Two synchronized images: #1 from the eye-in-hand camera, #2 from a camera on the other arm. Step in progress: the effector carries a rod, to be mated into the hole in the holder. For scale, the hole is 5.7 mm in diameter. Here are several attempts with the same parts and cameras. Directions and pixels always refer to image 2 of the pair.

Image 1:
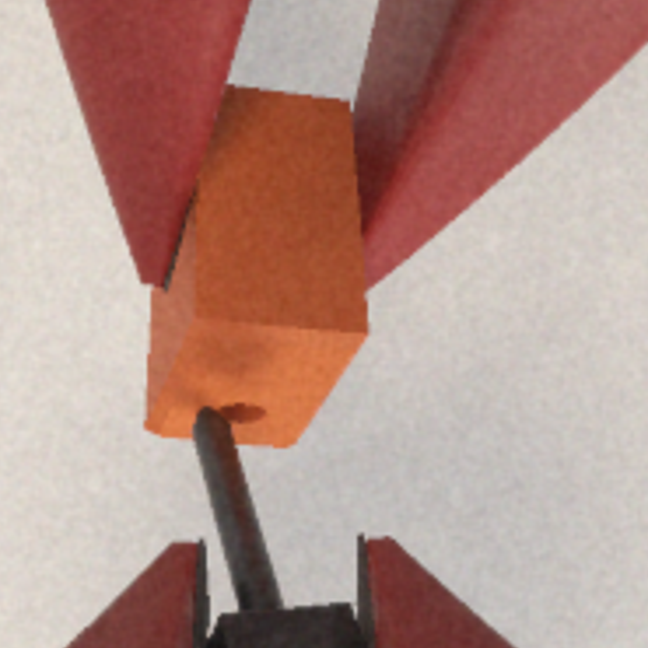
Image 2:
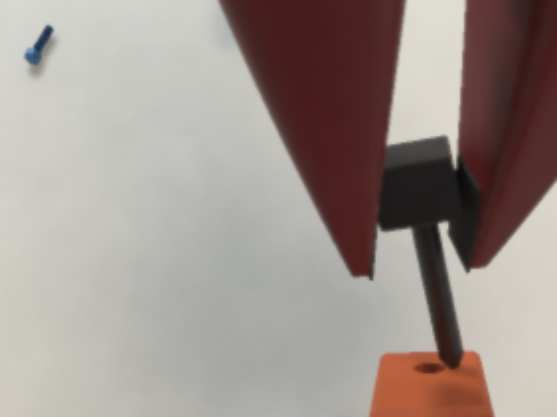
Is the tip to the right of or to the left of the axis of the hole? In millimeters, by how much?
right, 4.0 mm

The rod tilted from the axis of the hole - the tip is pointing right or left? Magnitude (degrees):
right, 9°

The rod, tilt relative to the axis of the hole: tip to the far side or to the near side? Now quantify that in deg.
far side, 15°
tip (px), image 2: (453, 366)
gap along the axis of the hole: 0.4 mm

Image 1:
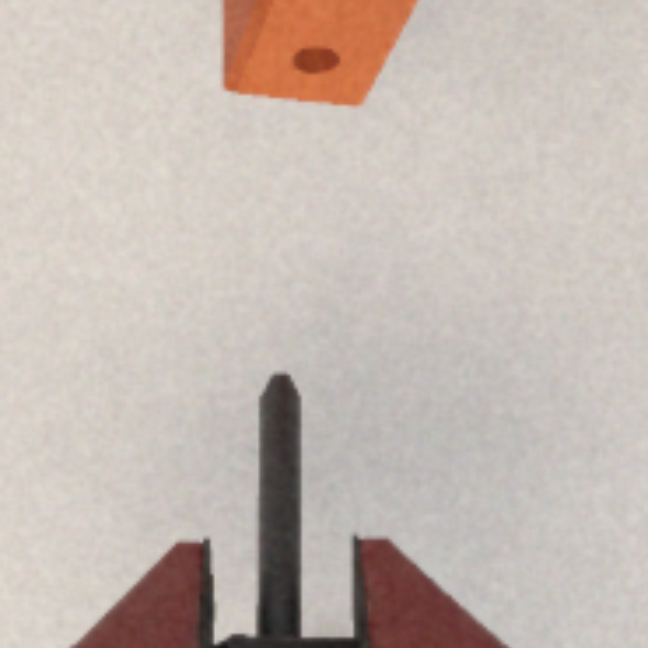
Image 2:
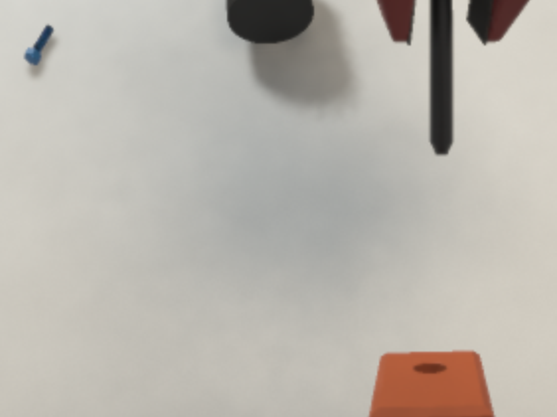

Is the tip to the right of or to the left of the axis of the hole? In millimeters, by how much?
right, 2.8 mm

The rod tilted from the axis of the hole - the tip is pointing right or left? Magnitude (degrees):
left, 1°

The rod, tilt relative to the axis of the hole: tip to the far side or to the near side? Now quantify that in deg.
near side, 1°
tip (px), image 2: (441, 155)
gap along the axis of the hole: 38.2 mm

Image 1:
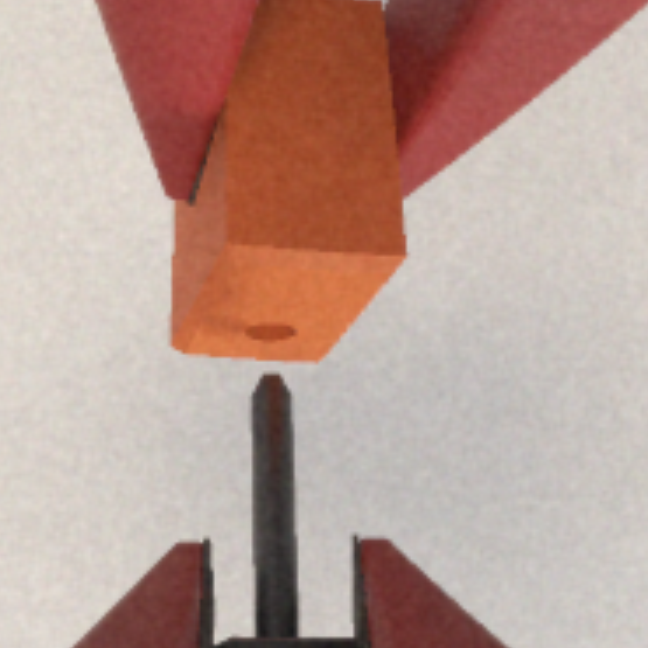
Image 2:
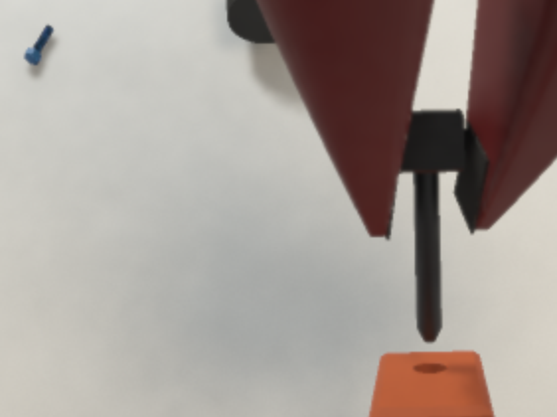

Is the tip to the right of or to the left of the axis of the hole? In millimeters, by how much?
0.0 mm

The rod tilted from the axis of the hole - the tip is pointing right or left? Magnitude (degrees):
0°

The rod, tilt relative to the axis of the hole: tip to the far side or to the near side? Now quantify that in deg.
0°
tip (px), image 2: (429, 341)
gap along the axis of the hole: 5.2 mm
